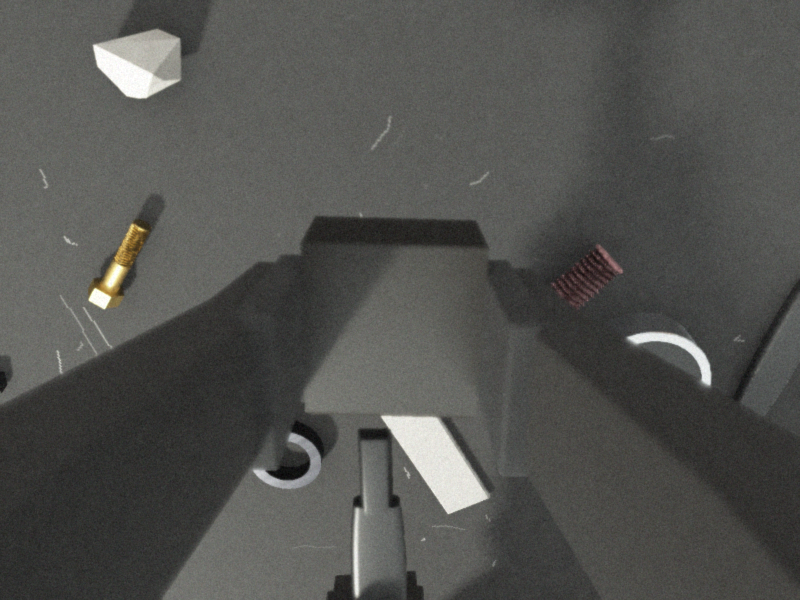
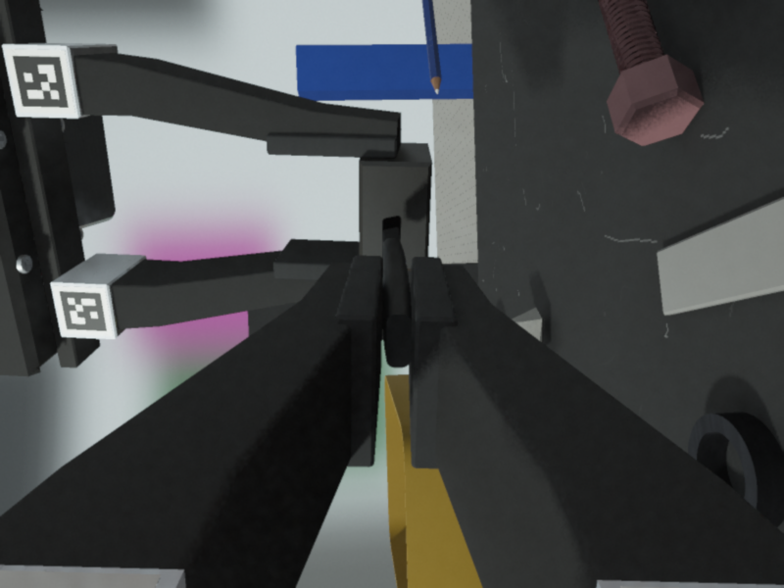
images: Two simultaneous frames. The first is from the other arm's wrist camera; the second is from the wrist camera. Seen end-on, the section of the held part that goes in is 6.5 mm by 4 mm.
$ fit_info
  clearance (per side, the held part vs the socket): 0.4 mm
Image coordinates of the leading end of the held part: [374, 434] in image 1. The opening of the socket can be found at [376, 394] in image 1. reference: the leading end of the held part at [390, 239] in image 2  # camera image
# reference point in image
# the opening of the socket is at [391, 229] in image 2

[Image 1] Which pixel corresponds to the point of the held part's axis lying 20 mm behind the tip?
[377, 519]

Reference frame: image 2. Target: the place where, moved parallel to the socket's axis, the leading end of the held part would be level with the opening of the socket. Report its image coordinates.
[390, 230]

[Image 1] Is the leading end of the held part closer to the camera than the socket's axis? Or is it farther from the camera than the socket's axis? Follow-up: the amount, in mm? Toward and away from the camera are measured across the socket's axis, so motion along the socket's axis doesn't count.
0 mm

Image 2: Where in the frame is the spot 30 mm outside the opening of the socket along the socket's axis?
[389, 269]

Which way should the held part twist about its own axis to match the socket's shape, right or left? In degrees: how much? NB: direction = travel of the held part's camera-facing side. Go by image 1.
0.0°

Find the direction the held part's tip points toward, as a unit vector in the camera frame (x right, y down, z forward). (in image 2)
[-0.02, -0.34, 0.94]

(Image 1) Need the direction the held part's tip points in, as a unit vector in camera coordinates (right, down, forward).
[-0.02, -0.92, -0.38]

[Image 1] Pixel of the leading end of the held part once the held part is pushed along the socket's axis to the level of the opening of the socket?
[374, 395]

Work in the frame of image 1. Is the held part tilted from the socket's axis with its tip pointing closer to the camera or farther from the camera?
Closer

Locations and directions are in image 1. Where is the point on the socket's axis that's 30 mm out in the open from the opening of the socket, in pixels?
[373, 529]

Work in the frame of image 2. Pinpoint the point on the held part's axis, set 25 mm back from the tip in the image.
[392, 271]
